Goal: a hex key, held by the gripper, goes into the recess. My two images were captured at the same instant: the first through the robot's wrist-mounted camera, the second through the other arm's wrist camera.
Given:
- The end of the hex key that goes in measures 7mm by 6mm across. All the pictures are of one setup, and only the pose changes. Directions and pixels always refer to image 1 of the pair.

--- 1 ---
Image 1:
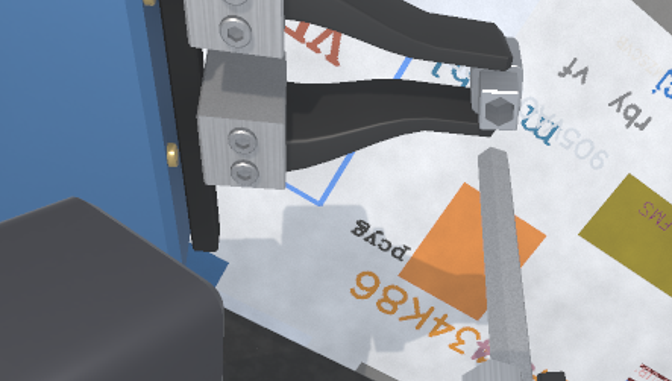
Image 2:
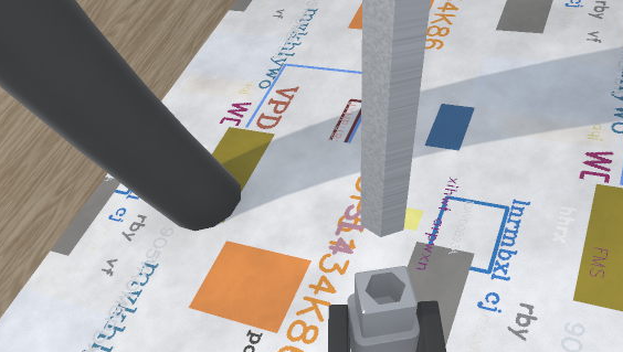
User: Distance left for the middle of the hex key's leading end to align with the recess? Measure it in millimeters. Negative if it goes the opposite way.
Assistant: -2

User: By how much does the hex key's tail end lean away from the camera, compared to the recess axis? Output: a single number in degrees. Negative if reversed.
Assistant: 0

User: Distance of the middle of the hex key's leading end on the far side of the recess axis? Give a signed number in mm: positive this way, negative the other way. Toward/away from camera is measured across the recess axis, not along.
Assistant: -2

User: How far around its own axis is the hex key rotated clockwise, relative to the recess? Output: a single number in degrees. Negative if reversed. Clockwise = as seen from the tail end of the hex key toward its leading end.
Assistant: -12
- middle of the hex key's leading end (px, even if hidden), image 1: [493, 159]
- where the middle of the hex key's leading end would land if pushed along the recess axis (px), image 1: [488, 103]

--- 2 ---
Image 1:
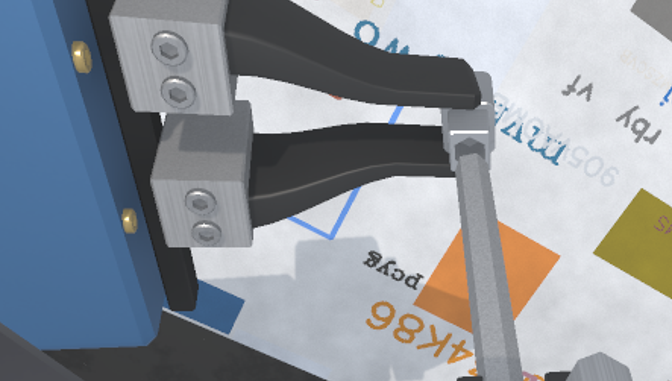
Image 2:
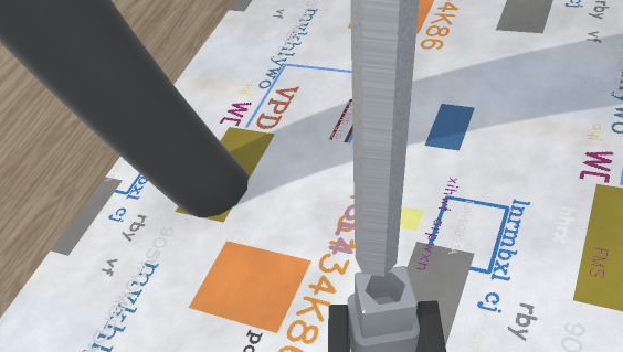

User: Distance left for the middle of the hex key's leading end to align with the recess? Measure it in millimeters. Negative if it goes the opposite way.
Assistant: 0

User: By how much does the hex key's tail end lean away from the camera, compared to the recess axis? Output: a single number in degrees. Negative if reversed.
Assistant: 0

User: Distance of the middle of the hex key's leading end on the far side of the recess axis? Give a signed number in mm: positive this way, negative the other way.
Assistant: -2

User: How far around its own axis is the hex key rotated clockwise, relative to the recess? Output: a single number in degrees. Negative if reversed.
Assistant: +19
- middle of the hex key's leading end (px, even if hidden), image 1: [471, 166]
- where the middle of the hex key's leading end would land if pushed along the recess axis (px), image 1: [470, 144]

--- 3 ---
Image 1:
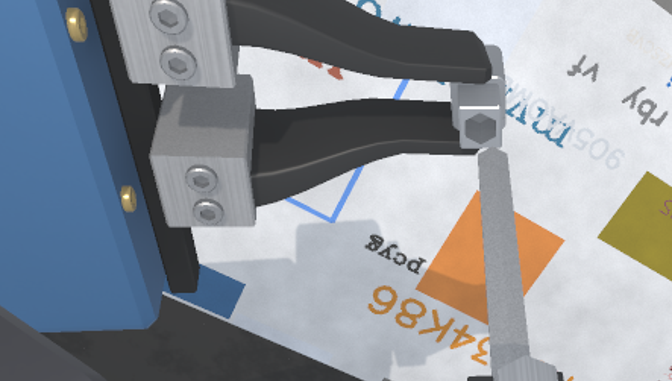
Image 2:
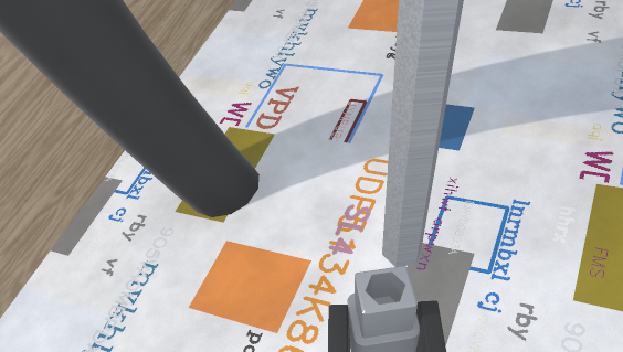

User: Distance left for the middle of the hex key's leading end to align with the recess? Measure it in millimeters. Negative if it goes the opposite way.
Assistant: +2

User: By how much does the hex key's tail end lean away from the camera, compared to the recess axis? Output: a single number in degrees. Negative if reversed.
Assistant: 0

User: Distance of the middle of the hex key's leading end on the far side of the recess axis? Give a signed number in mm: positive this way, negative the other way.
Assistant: +3

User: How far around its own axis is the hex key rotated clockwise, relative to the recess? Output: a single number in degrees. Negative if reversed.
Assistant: 0
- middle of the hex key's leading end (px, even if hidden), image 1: [492, 159]
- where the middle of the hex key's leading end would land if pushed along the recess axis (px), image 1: [490, 141]
